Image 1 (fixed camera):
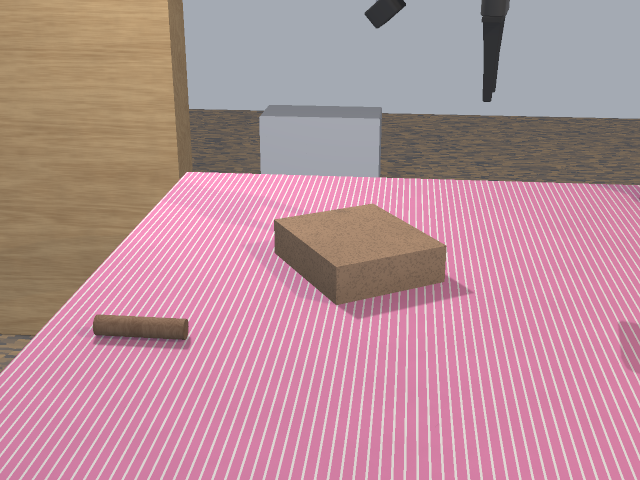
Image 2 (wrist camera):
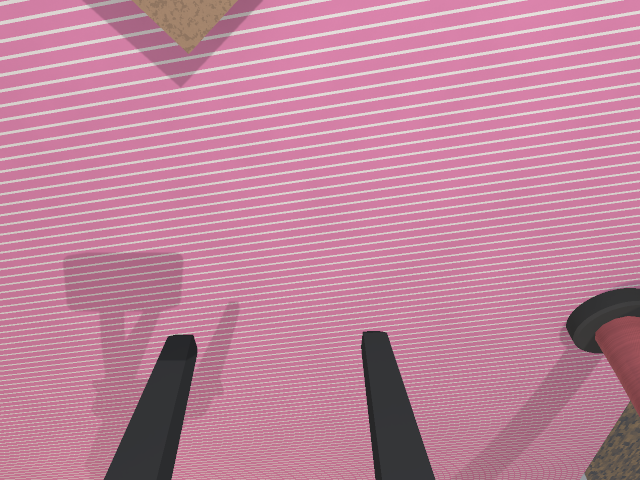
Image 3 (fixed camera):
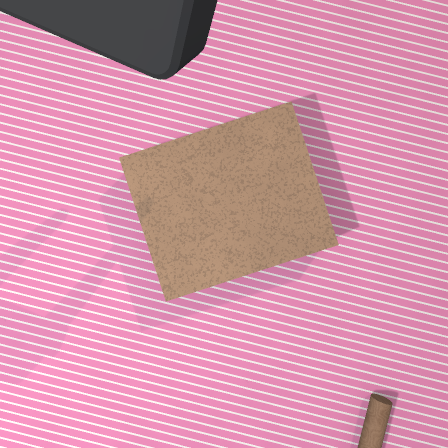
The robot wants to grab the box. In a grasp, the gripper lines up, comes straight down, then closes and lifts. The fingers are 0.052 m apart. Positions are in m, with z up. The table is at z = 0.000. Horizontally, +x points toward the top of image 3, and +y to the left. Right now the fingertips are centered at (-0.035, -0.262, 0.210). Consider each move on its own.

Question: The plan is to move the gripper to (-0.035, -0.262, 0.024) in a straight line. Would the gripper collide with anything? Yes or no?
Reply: No

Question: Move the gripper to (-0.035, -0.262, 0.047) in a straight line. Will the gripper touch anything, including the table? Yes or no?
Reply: No

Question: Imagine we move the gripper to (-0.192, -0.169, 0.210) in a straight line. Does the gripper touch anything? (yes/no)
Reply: no
